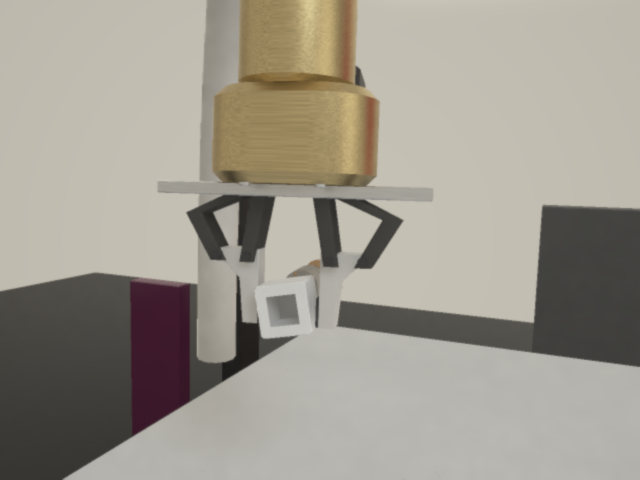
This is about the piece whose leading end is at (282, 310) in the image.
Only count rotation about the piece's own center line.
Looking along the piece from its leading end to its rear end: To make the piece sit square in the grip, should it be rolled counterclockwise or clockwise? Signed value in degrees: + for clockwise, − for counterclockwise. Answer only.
10
